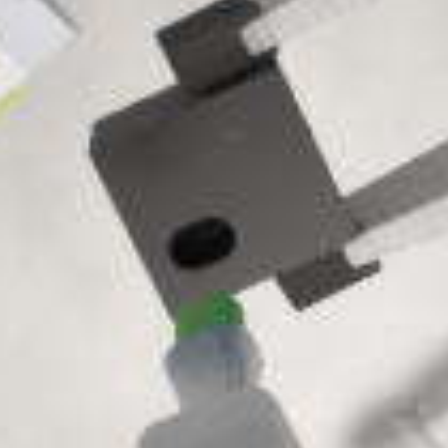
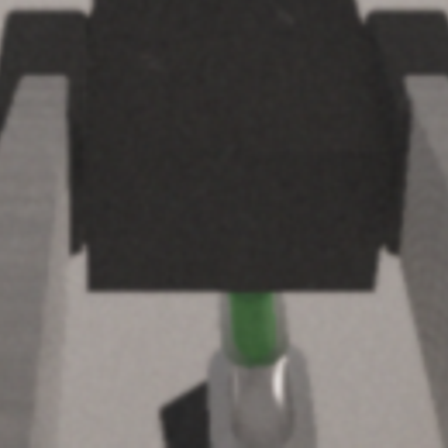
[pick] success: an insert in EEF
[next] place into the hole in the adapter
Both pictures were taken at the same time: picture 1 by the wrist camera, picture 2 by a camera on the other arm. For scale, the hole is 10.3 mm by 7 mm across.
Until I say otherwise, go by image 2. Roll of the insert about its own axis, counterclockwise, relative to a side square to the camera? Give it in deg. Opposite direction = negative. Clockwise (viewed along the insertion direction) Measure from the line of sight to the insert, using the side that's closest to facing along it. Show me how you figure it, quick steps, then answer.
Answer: Across its tip, its midline runs from (226, 270) to (269, 267)
Square to the camera, that would run from (226, 270) to (269, 267)
So it's rolled about 0°
Final answer: 0
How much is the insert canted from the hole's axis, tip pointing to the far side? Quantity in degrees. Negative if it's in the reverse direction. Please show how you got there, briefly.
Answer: Tip at (248, 268)
30 mm back along its center line: (260, 401)
If it were straight, that would be at (238, 410)
The difference has a component of 12.1 px to the far side
At about 7.65 px/mm, that's 12.1 / 7.65 = 1.6 mm
Its back end leans asin(1.6 / 30) = 3° that way, so its tip points to the near side
Final answer: -3
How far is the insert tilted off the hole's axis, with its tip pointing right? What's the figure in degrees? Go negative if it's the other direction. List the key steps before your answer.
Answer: Tip at (248, 268)
30 mm back along its center line: (260, 401)
If it were straight, that would be at (238, 410)
The difference has a component of 21.2 px right
At about 7.25 px/mm, that's 21.2 / 7.25 = 2.9 mm
Its back end leans asin(2.9 / 30) = 6° that way, so its tip points left
Final answer: -6
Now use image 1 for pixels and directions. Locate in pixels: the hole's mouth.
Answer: (201, 244)
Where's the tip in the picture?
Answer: (208, 317)
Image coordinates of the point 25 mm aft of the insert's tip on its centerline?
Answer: (221, 431)
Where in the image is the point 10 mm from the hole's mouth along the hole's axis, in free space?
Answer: (204, 267)
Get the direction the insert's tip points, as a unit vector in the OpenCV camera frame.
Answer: [0.02, -0.29, 0.96]
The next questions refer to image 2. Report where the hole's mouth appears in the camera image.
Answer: (260, 112)
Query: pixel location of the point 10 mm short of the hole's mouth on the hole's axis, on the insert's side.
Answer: (256, 172)
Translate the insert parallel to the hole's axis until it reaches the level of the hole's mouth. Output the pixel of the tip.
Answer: (258, 111)
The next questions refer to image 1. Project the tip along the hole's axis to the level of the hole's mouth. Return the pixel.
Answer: (200, 243)
